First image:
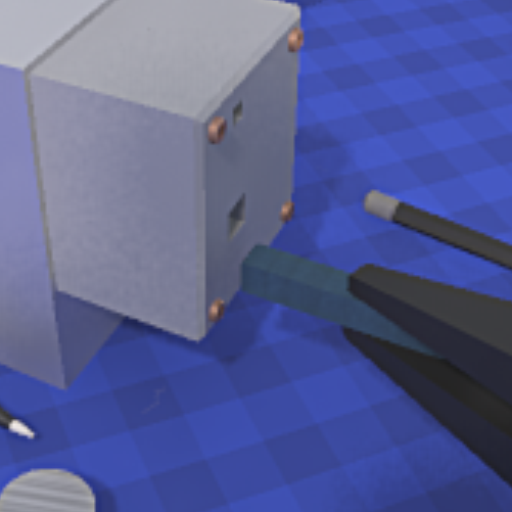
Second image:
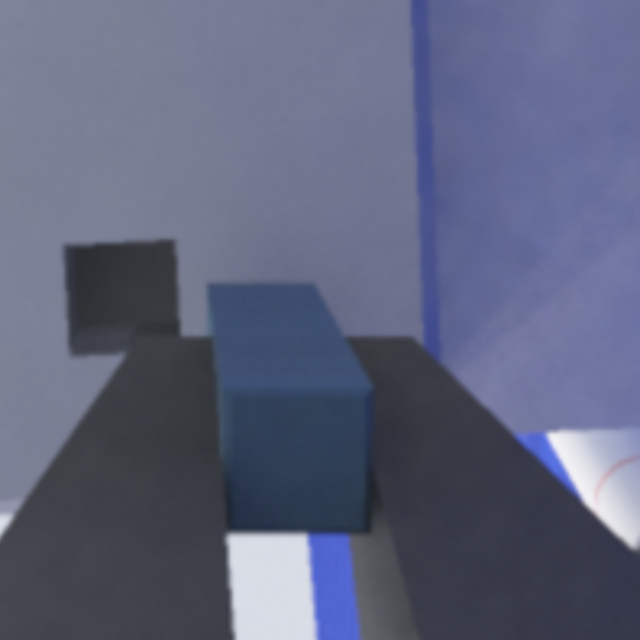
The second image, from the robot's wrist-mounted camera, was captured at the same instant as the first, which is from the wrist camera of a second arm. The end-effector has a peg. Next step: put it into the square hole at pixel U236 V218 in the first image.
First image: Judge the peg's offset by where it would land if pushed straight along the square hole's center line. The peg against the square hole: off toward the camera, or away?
away

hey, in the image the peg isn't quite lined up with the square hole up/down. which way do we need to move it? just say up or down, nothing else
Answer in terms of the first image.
up
